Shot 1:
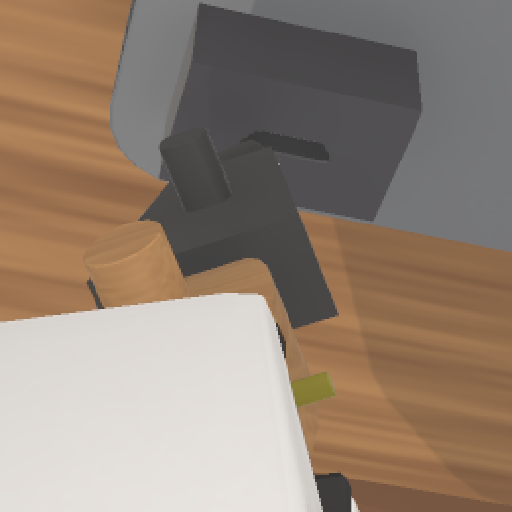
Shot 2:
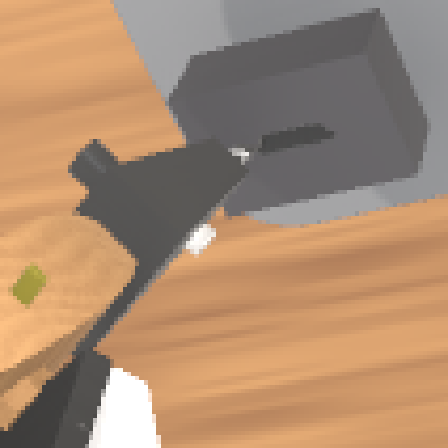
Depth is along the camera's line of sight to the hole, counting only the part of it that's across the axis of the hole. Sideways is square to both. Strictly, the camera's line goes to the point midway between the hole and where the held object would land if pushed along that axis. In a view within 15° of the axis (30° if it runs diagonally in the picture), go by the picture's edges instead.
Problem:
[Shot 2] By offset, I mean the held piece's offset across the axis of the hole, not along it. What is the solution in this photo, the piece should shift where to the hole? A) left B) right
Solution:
B
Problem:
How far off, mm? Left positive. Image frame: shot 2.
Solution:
4.0 mm
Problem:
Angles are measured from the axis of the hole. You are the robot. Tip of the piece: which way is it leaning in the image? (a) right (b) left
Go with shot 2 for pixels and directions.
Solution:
a
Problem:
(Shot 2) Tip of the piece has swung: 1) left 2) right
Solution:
2
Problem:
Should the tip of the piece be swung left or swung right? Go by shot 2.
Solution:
It should be swung left.
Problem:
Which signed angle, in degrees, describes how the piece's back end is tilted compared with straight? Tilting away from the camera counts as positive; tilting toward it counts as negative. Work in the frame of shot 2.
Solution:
-11.2°
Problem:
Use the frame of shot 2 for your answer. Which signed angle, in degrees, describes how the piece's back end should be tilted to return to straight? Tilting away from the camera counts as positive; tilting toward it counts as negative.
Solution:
+11.2°
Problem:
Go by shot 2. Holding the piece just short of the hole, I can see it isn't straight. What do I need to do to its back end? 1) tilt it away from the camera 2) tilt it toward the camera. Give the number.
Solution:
1
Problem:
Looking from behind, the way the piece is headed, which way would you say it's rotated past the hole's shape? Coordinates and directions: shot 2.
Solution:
Counterclockwise.
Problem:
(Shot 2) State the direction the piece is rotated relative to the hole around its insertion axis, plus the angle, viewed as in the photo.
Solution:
counterclockwise, 34.8°
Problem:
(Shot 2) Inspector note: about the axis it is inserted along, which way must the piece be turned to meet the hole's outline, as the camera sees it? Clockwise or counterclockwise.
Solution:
clockwise
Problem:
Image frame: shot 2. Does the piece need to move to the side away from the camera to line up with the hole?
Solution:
No
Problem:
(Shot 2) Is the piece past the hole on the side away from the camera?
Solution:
Yes
